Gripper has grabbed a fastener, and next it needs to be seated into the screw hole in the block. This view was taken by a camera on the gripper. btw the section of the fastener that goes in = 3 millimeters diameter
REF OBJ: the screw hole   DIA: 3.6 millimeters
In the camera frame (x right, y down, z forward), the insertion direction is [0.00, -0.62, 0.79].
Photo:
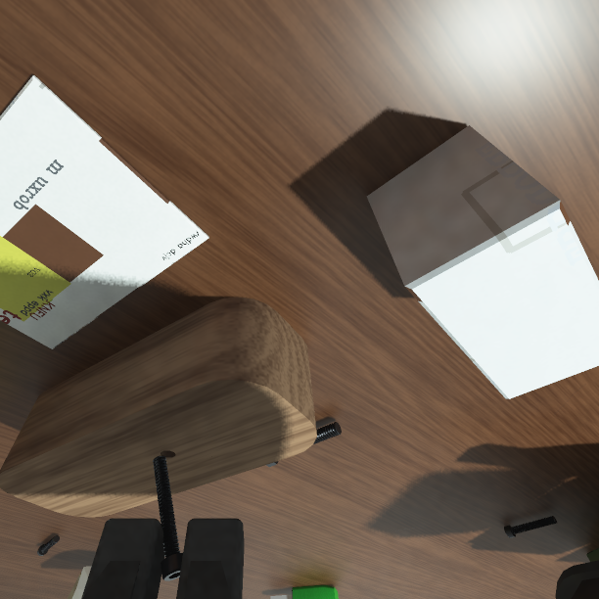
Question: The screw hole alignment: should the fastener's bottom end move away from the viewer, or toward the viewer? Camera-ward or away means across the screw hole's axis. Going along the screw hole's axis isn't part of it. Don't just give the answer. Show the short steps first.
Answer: Tip at (159, 458), screw hole at (168, 454)
Gap along the axis ≈ 2.2 mm
Pushed straight in, it lands at (161, 448)
Its miss has a component of 4.4 px toward the viewer
Scale that way ≈ 2.02 px/mm
Offset = 4.4 / 2.02 = 2.2 mm
=> Away
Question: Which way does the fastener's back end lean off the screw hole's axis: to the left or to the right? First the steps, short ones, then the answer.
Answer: Tip at (159, 458)
20 mm back along its center line: (173, 560)
If it were straight, that would be at (135, 568)
The difference has a component of 35.5 px to the right
At about 5.39 px/mm, that's 35.5 / 5.39 = 6.6 mm
Its back end leans asin(6.6 / 20) = 19° that way, so its tip points to the left
=> Right
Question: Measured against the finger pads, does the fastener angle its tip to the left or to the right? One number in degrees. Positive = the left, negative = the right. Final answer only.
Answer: +20
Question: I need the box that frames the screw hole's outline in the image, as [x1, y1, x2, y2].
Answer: [160, 450, 175, 457]
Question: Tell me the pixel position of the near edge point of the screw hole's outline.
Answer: (168, 450)
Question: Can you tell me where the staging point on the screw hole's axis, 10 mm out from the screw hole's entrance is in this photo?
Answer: (158, 501)
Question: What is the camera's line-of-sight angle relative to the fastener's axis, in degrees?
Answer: 63 degrees
